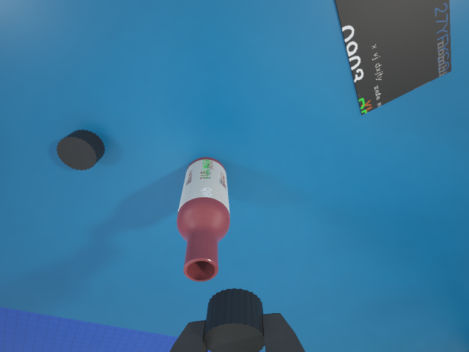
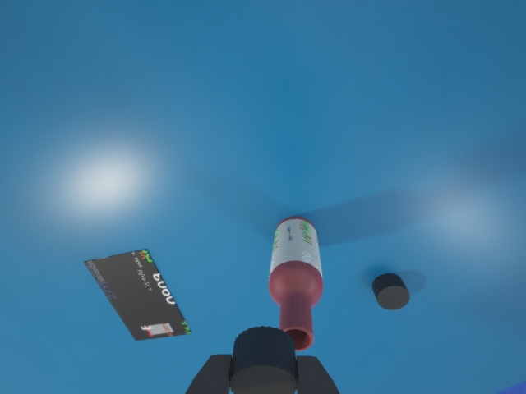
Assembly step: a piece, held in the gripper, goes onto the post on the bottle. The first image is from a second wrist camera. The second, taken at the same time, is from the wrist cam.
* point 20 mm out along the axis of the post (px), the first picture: (198, 321)
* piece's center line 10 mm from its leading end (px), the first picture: (234, 334)
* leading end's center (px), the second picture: (264, 346)
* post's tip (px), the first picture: (201, 270)
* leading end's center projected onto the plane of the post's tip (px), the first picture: (233, 280)
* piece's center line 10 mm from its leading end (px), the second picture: (263, 376)
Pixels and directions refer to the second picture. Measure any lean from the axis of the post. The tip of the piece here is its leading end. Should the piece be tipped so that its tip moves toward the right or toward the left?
Its tip should move toward the right.
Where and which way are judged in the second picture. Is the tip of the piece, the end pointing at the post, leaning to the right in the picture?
No
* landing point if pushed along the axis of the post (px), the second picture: (267, 319)
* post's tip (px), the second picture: (295, 339)
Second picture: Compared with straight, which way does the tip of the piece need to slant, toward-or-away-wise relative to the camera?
Away from the camera
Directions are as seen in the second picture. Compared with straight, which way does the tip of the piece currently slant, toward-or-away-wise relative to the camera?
Toward the camera
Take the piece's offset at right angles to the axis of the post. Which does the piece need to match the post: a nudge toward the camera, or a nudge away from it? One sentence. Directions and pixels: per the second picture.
It needs a nudge away from the camera.
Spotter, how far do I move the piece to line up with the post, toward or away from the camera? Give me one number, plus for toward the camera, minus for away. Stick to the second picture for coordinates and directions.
-10 mm
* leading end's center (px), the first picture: (235, 306)
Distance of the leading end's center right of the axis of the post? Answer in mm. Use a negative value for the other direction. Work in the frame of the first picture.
13
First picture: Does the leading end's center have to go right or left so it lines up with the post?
left
